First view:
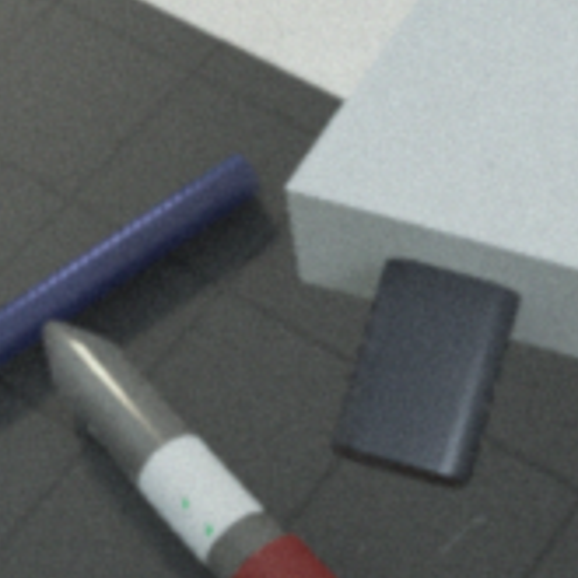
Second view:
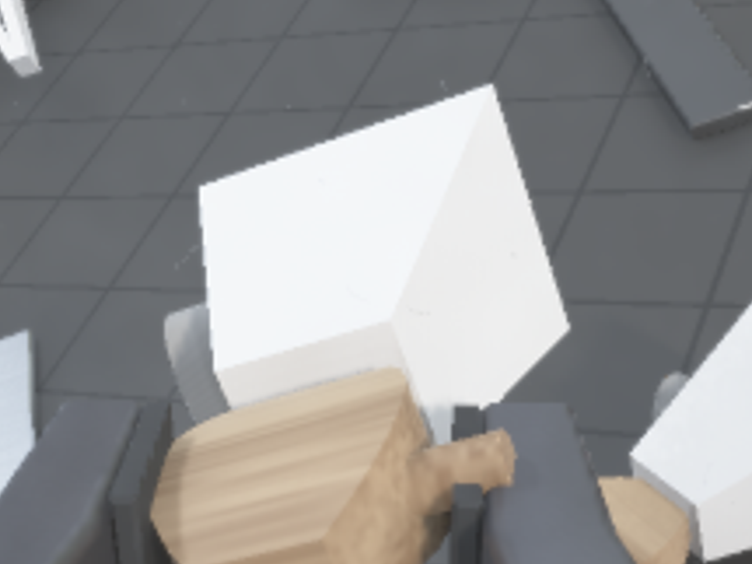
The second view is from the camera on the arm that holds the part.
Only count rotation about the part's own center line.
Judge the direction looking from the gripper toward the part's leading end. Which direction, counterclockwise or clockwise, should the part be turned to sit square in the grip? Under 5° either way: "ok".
clockwise
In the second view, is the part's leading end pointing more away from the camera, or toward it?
away
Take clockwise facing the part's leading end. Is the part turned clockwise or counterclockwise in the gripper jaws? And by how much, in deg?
19.7° clockwise
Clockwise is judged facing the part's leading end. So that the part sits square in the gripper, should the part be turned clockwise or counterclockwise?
counterclockwise
